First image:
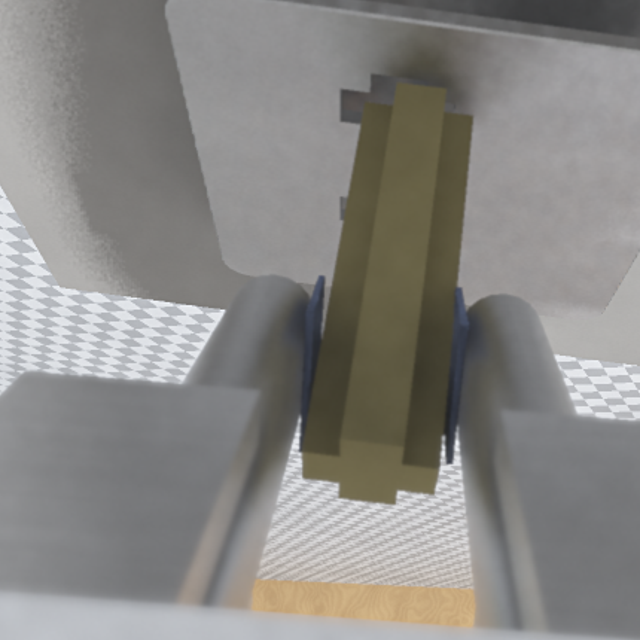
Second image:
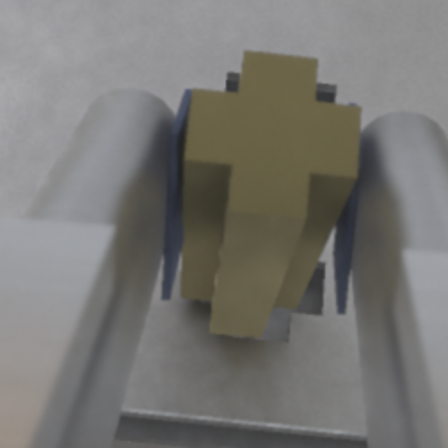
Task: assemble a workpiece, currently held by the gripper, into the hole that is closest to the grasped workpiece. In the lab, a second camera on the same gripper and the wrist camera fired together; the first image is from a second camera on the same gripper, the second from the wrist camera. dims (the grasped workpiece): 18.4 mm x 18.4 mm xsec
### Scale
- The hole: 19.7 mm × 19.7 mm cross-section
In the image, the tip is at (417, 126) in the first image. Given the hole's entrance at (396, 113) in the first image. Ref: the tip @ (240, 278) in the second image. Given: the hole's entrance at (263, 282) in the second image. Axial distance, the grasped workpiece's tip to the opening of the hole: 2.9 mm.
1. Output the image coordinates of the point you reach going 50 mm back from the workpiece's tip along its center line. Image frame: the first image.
(383, 374)

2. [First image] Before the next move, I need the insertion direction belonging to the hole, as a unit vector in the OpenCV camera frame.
[0.12, -0.91, 0.39]

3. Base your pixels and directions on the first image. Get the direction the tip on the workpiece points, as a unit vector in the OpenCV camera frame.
[0.11, -0.83, 0.54]

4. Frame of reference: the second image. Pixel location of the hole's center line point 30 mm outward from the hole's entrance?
(283, 196)

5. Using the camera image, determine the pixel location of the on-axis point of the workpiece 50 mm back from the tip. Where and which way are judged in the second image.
(263, 179)

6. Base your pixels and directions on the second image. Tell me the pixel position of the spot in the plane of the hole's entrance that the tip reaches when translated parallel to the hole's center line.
(239, 285)

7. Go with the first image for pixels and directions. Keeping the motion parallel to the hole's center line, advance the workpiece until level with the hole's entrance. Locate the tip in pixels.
(419, 112)

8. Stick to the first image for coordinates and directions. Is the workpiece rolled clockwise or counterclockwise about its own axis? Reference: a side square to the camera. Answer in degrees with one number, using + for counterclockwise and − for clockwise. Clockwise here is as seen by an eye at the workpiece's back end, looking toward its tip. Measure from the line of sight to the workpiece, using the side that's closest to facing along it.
1

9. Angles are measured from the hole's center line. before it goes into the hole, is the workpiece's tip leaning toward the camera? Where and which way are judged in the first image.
no

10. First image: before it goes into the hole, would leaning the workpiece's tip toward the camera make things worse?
no

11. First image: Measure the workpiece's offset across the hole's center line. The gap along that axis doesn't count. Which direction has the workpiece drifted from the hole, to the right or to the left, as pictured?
It has drifted to the right.

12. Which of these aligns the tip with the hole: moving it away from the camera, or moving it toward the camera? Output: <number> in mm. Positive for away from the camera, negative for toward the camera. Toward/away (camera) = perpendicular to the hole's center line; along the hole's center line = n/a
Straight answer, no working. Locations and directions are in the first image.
1

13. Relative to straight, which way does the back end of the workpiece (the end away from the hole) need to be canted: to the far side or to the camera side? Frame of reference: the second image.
Far side

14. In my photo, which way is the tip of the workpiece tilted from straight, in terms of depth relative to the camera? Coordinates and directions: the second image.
Away from the camera
